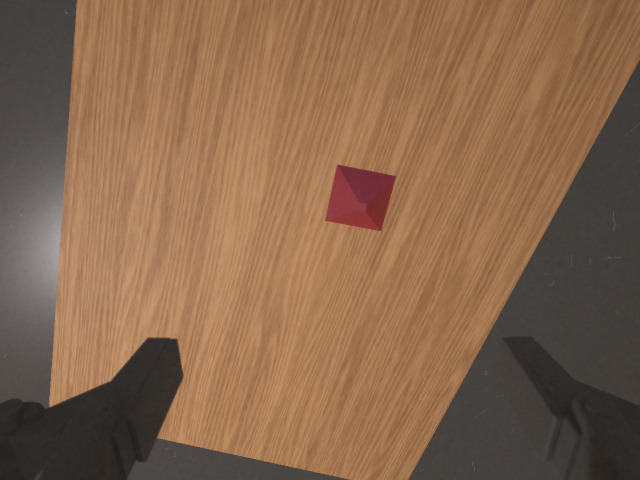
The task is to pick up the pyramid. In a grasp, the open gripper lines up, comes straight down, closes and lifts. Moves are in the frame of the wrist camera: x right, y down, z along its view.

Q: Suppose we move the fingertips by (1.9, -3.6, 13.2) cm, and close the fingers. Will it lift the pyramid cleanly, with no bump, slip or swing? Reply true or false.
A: false
